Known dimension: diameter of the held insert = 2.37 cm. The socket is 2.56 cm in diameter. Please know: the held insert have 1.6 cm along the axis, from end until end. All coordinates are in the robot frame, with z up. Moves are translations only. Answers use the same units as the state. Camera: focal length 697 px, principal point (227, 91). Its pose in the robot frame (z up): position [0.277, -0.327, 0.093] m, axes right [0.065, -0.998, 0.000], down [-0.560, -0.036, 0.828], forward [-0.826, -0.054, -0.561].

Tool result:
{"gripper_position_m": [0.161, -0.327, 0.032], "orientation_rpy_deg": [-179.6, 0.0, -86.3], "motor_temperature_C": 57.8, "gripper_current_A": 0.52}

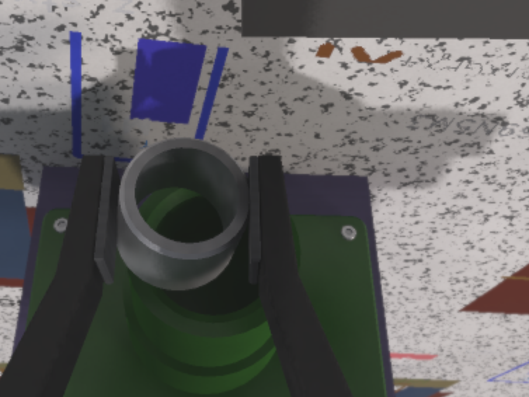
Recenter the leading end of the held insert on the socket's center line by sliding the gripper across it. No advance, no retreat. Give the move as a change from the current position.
[0.000, -0.008, 0.001]
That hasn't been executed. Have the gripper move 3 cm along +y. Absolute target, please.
[0.161, -0.297, 0.032]
